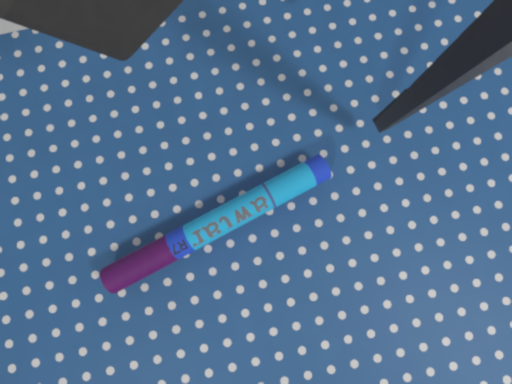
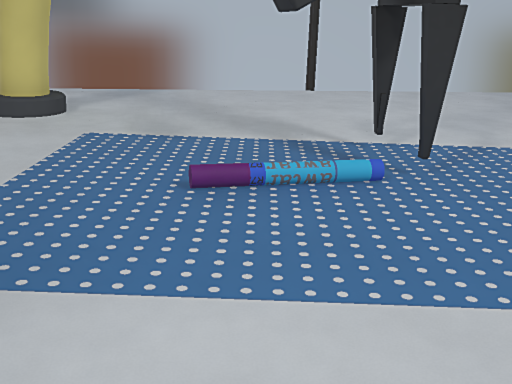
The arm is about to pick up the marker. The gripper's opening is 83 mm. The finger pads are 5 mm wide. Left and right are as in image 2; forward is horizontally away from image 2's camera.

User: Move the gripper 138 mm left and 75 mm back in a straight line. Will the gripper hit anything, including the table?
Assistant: Yes
